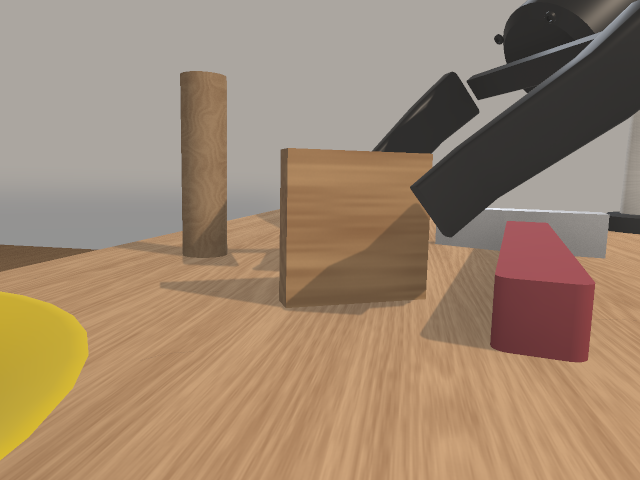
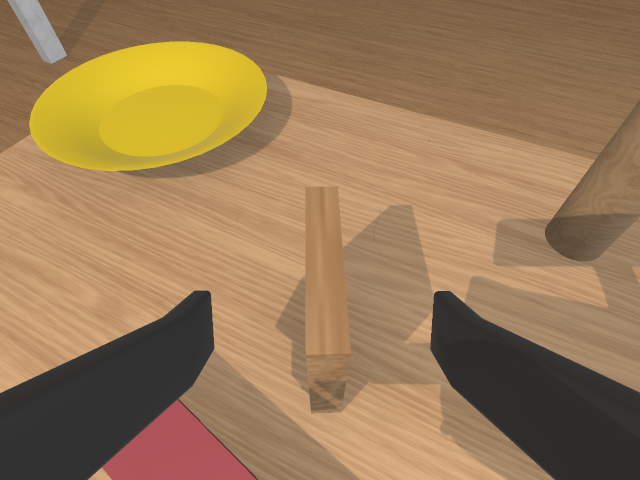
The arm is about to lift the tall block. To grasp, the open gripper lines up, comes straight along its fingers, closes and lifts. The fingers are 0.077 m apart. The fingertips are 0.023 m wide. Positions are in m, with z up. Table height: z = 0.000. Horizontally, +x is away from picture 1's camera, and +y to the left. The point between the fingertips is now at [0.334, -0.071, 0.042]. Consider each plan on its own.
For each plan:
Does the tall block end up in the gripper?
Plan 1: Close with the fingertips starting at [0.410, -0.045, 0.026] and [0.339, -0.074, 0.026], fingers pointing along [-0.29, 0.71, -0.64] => No
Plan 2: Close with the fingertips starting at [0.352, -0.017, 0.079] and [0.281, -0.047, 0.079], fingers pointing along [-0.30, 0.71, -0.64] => No
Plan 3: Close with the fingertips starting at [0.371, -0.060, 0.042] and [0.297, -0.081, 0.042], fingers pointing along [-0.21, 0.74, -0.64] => Yes
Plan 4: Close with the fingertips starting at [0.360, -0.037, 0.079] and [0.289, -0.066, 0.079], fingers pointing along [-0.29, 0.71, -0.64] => No
